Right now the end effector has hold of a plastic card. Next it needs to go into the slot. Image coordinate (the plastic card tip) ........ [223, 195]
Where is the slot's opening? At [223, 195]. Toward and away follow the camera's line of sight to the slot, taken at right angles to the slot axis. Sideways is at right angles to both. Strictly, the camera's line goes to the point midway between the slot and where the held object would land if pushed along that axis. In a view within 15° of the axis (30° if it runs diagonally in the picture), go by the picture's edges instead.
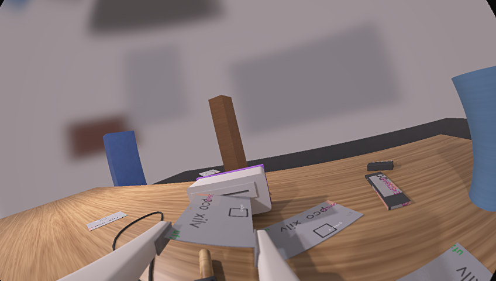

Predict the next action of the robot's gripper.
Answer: Swing the plastic card's rear end 4° left and 3° to the far side, pivoting on its tip. Roll it 16° counterclockwise, as seen from its rear end. Shift the plastic card 0.14 cm to the far side. Then slide it straight in.
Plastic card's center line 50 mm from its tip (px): [216, 217]
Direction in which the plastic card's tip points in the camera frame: [-0.01, -0.05, 1.00]
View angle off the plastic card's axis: 21°
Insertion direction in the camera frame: [0.07, -0.06, 1.00]
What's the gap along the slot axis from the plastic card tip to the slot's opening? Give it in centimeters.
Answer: Unclear from this far: probably 0.00 to 0.90 cm. A closer look would settle it.
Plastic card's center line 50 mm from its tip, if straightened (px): [211, 218]
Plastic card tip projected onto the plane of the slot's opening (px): [223, 194]
